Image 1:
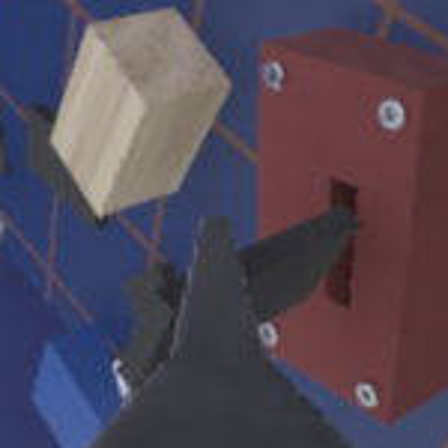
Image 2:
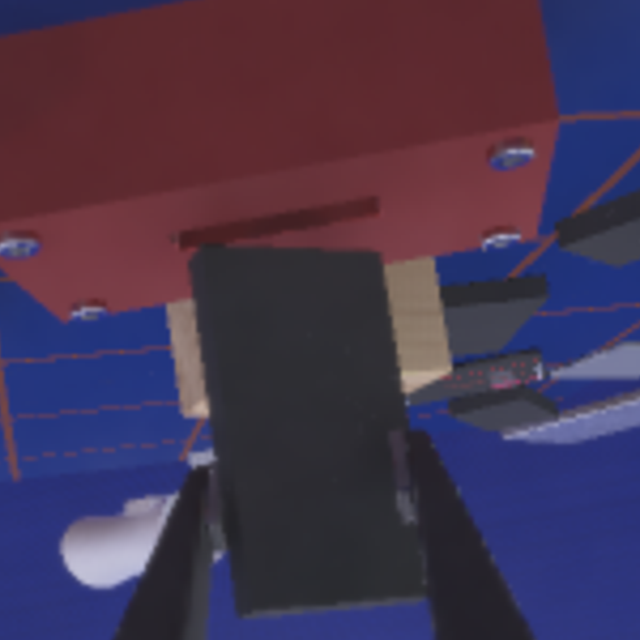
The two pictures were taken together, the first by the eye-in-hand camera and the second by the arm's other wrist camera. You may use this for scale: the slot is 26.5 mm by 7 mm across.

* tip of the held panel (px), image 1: [325, 253]
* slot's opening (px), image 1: [340, 244]
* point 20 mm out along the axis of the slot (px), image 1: [264, 275]
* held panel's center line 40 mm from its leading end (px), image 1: [168, 331]
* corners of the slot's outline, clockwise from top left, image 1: [330, 177], [357, 188], [348, 309], [324, 295]
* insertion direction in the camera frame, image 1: [0.76, -0.36, 0.54]
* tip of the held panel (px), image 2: [285, 255]
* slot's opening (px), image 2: [276, 224]
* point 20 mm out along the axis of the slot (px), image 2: [299, 376]
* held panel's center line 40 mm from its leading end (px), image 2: [331, 560]
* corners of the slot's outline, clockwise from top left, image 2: [169, 234], [376, 196], [379, 215], [181, 251]
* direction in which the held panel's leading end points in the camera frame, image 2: [-0.15, -0.98, 0.16]
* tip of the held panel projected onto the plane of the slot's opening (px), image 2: [281, 223]
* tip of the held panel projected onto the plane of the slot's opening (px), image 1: [340, 247]
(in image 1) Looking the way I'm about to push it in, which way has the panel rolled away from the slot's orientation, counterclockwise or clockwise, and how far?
Clockwise, 30°.
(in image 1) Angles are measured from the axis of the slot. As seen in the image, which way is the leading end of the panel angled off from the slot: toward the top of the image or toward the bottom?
top
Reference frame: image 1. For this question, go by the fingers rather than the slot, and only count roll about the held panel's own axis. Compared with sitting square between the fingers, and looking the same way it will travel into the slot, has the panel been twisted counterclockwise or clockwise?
clockwise
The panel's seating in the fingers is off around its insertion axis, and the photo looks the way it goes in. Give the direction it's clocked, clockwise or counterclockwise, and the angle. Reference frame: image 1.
clockwise, 30°
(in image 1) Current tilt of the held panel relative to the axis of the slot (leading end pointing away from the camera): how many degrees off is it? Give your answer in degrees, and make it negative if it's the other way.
3
